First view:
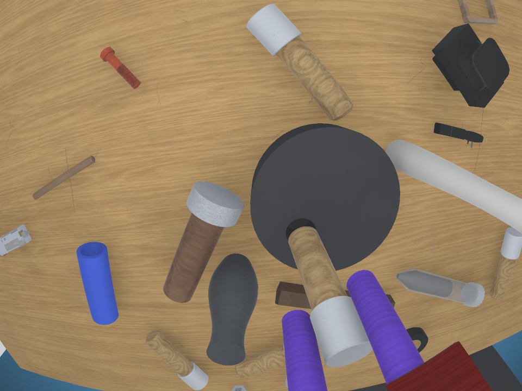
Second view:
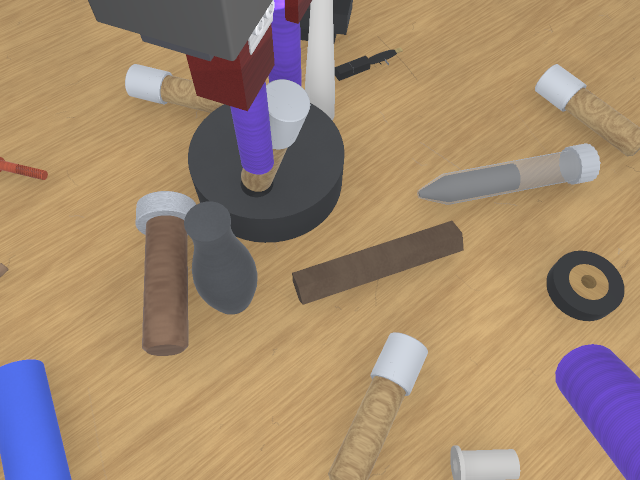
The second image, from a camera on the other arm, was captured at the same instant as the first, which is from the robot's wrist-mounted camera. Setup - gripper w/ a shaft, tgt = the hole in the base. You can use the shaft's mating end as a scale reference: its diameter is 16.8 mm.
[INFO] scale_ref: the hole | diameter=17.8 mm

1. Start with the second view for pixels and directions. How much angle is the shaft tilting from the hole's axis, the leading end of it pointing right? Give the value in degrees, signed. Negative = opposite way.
-13.5
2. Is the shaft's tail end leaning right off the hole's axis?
Yes
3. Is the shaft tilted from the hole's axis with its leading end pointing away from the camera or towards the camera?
Away
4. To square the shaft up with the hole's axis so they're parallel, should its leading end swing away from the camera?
No
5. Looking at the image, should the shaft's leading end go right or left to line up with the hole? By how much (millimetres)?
0 mm
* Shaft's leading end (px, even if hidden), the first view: [302, 235]
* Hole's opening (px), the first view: [301, 232]
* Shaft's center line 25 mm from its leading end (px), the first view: [315, 268]
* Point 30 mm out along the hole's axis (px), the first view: [309, 260]
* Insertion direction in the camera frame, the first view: [-0.02, -0.33, 0.94]
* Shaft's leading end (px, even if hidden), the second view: [256, 178]
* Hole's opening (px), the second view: [257, 183]
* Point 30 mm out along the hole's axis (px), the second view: [251, 149]
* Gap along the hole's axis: 4 mm
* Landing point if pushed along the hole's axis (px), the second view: [256, 183]
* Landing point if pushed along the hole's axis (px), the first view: [301, 232]
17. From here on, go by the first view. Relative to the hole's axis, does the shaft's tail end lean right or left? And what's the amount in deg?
Right, 3.9 degrees
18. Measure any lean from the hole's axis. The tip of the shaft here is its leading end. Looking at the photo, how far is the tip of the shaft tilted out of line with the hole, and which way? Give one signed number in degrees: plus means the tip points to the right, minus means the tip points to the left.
-3.9°
